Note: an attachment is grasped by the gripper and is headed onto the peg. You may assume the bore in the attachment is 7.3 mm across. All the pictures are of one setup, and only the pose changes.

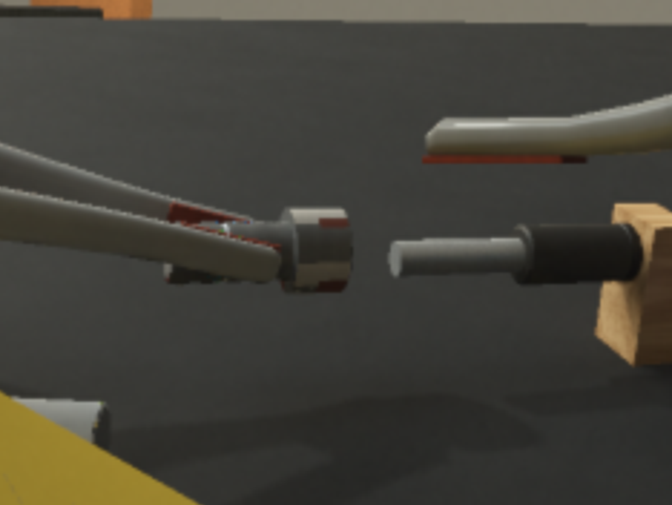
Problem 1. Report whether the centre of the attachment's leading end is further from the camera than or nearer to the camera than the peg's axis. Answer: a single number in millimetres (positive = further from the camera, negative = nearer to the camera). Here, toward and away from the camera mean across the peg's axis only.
-1.7
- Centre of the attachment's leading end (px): (340, 249)
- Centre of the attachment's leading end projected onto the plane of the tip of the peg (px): (398, 248)
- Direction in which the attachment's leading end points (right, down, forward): [0.91, 0.01, 0.41]
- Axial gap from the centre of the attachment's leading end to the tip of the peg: 11.2 mm

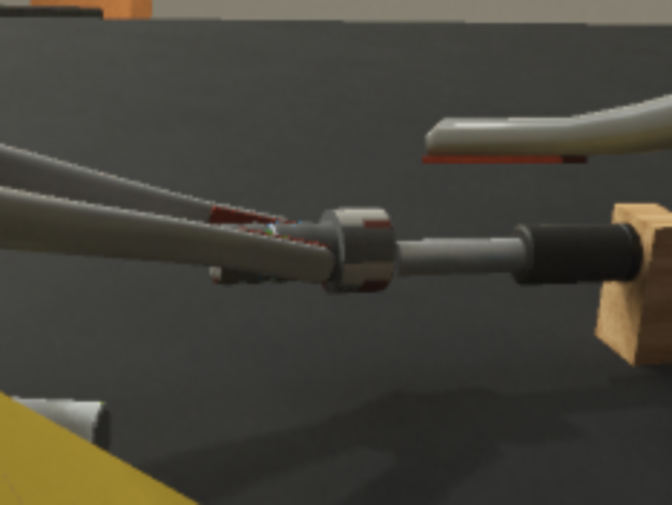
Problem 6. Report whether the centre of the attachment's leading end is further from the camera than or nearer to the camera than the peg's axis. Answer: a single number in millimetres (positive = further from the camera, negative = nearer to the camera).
-1.0
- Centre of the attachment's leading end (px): (380, 249)
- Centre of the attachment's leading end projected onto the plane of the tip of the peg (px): (396, 249)
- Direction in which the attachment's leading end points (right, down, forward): [0.89, 0.01, 0.46]
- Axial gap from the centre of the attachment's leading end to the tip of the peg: 3.3 mm
